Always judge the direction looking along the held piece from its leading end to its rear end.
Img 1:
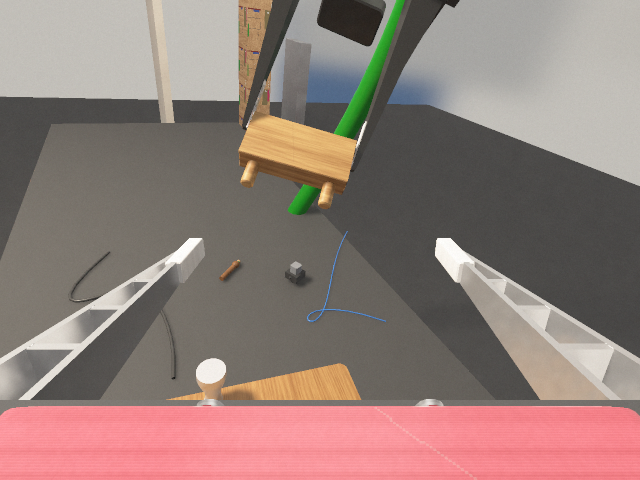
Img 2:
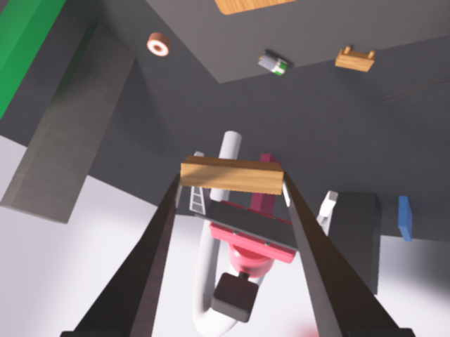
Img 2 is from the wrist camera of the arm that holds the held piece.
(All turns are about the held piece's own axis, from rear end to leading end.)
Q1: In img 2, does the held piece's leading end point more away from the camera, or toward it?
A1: Away
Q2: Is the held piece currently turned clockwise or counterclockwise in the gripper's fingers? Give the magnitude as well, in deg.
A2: 5.8° counterclockwise
